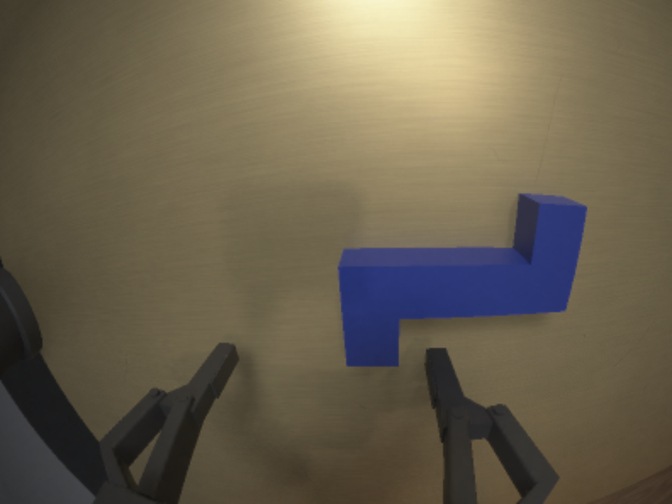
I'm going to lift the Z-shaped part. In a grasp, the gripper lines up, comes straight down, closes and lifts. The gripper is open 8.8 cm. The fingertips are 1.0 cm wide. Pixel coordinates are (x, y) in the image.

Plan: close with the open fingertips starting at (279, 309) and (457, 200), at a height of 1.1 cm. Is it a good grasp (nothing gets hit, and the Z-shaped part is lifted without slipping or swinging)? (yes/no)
no
